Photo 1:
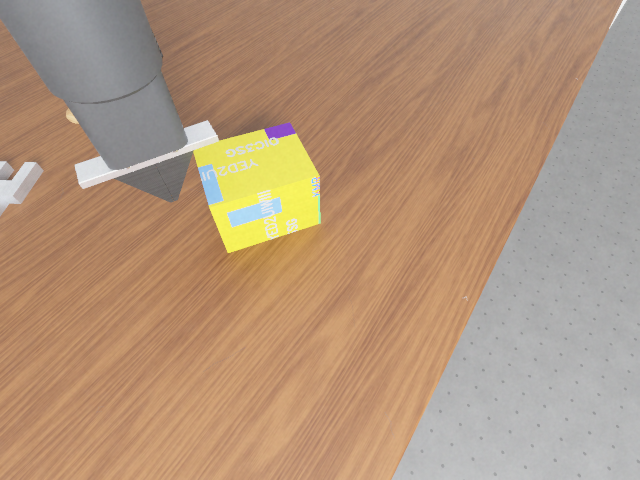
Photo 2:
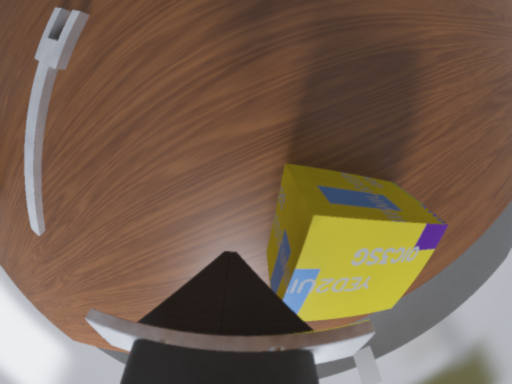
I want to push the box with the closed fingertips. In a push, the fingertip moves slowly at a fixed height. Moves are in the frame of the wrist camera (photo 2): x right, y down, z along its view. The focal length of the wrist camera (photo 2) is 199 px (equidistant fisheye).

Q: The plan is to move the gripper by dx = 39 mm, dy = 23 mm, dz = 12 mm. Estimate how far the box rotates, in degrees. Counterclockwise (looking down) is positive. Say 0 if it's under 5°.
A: 18
